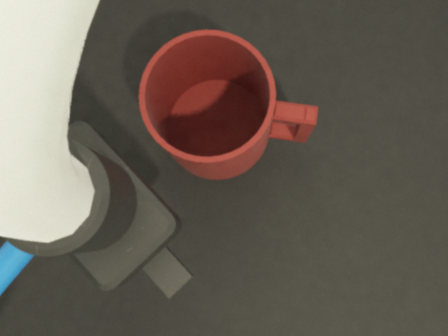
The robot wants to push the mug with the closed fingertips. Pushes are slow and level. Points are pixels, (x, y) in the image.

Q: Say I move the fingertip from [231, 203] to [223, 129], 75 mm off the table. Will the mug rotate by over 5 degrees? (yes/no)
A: no

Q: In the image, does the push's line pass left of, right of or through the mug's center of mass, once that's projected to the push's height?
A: Through it

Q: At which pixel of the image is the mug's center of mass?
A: [222, 116]

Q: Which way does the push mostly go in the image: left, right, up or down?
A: up
